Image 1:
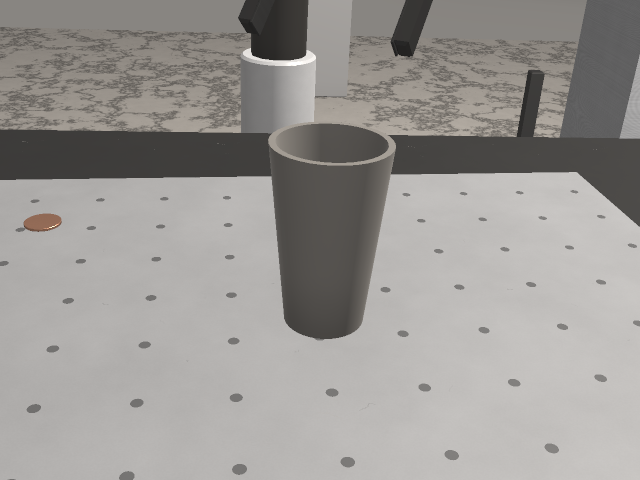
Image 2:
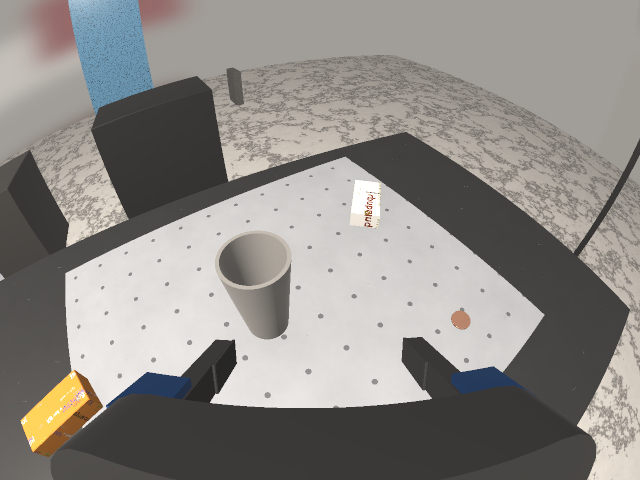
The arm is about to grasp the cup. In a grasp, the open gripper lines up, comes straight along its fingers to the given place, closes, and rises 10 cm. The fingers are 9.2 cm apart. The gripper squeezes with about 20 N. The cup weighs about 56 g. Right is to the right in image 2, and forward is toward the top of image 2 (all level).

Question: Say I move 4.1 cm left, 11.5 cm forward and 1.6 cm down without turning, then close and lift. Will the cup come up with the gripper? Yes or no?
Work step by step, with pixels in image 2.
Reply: Open fingertips: [216, 229] and [325, 228]
Their height above the table: 11.4 cm
Way in: clear.
Between the pads: nothing. They close 0.9 cm to the side of it.
Answer: No

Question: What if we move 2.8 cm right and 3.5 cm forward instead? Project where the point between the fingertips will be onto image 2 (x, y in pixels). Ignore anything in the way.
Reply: [366, 299]

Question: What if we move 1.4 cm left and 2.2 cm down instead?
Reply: [295, 367]
